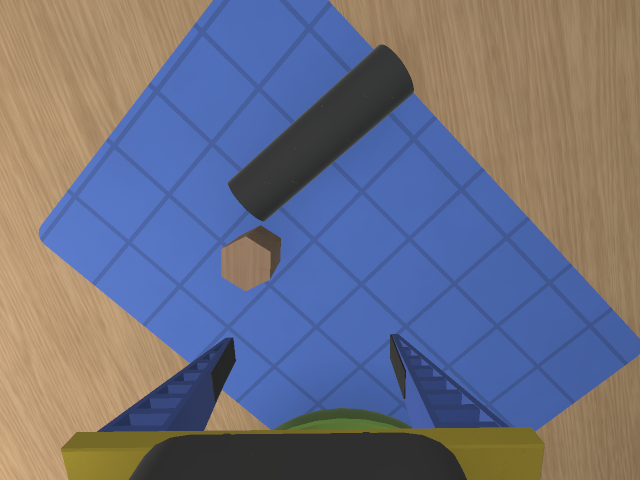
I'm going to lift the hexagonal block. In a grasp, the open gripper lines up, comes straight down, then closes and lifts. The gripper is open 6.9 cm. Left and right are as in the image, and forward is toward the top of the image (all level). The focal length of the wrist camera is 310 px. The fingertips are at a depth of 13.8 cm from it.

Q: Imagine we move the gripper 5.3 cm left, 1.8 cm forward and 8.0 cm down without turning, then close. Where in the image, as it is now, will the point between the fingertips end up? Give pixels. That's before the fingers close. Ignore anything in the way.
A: (240, 258)

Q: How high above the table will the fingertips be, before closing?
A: 2.8 cm

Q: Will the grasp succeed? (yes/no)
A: yes

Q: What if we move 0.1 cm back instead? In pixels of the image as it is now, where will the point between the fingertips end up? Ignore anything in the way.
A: (310, 349)

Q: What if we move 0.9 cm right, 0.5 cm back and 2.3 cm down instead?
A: (330, 332)

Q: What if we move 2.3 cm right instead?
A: (364, 348)

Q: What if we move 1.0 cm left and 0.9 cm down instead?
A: (291, 337)

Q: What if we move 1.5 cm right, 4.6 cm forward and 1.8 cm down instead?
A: (345, 239)

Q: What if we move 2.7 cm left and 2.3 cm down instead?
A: (262, 322)

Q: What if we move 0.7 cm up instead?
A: (310, 356)

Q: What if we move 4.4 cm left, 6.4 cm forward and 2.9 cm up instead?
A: (166, 211)
